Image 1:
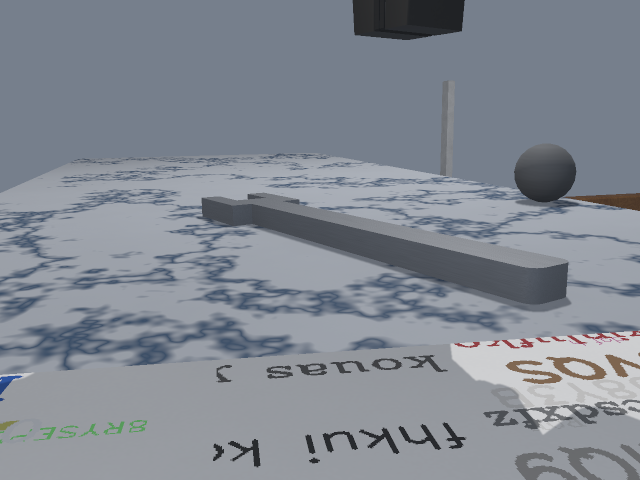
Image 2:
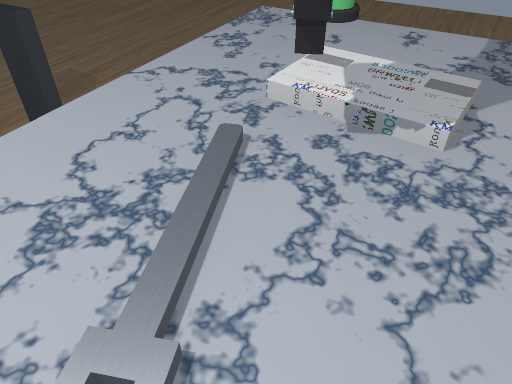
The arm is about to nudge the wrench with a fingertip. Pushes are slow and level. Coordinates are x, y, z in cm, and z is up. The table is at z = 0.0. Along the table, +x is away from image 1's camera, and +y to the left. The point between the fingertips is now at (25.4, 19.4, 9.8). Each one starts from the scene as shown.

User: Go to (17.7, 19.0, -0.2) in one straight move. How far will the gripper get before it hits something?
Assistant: About 9.5 cm

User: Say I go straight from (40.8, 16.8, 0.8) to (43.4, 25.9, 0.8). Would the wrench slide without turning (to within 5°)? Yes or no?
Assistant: Yes

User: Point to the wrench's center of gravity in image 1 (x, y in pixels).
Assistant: (326, 227)
